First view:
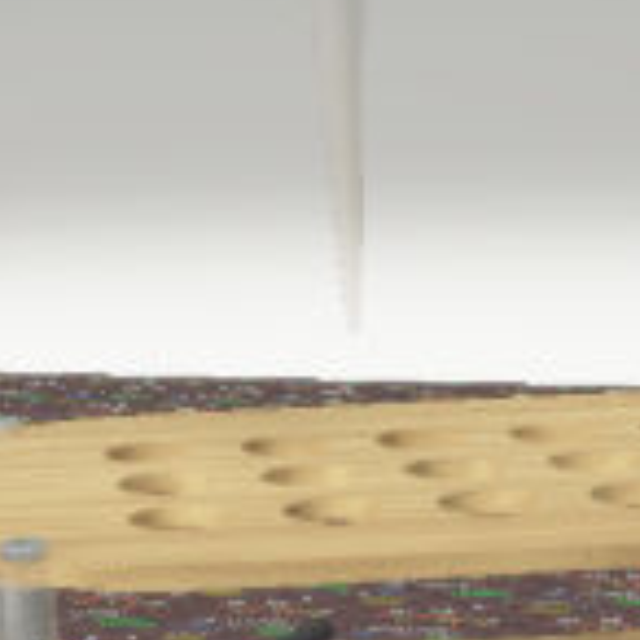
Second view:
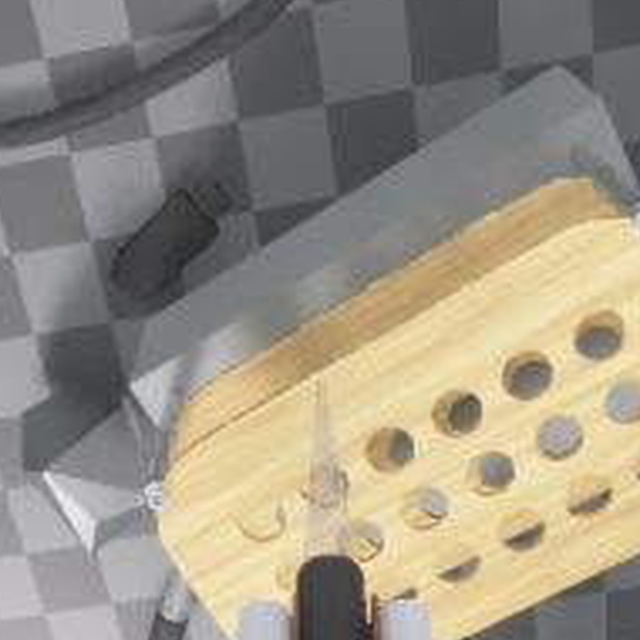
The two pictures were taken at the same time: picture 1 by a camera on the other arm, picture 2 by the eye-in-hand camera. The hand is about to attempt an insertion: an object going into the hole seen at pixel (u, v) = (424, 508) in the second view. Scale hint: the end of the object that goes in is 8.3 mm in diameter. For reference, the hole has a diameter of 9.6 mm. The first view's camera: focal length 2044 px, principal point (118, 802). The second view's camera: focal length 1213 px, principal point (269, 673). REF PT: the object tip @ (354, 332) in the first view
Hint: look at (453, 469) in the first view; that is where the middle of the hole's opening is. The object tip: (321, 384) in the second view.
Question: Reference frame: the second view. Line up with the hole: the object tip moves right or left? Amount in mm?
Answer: 14.9 mm right

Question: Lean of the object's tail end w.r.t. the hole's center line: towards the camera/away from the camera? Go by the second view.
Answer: away

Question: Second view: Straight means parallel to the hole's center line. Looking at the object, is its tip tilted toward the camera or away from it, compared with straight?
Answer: toward

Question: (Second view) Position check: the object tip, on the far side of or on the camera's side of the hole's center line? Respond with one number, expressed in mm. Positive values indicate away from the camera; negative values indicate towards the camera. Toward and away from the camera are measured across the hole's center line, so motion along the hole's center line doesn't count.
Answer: -31.5

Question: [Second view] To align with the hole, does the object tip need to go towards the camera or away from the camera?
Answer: away

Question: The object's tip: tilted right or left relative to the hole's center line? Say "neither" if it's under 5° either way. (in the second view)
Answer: neither

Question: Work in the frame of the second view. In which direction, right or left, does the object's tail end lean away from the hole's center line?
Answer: left
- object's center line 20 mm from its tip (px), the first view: (344, 149)
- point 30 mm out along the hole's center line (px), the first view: (463, 144)
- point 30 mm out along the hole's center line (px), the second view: (441, 586)
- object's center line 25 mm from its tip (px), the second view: (325, 468)
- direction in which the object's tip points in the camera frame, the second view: [0.01, -0.71, 0.71]
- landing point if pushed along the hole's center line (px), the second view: (320, 368)
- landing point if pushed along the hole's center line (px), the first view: (353, 404)

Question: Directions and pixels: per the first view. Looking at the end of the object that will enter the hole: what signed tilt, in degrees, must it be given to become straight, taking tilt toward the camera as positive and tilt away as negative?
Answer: 10°

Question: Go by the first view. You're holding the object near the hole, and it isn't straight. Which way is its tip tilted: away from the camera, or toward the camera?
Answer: away
